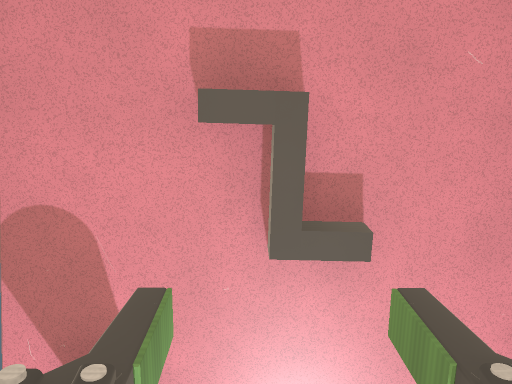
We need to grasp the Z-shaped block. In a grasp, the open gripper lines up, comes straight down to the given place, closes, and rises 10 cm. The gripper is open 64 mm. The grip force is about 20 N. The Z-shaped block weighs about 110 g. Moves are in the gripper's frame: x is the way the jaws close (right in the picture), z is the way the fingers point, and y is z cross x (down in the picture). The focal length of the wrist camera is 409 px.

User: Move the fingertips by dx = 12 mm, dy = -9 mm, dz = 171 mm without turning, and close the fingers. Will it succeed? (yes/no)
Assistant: yes

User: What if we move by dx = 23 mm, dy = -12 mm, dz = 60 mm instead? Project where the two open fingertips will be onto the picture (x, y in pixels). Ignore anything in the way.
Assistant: (249, 216) and (396, 217)

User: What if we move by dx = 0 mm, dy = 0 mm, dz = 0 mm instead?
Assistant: (172, 312) and (389, 312)
